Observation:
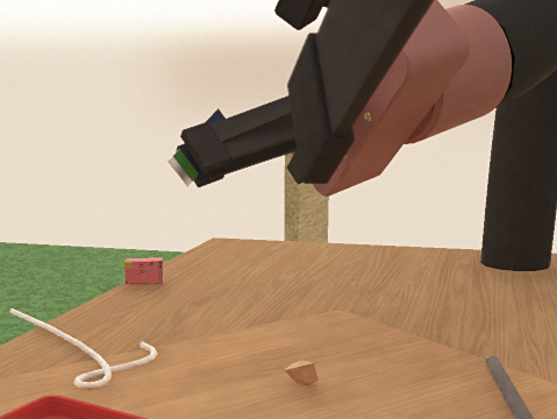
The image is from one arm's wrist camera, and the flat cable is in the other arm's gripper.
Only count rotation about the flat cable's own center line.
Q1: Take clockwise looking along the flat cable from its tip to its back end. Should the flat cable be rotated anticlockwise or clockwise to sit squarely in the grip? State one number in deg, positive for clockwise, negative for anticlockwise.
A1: -30
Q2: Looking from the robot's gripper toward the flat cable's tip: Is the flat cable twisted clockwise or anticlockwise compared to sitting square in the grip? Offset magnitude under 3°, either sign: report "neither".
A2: anticlockwise
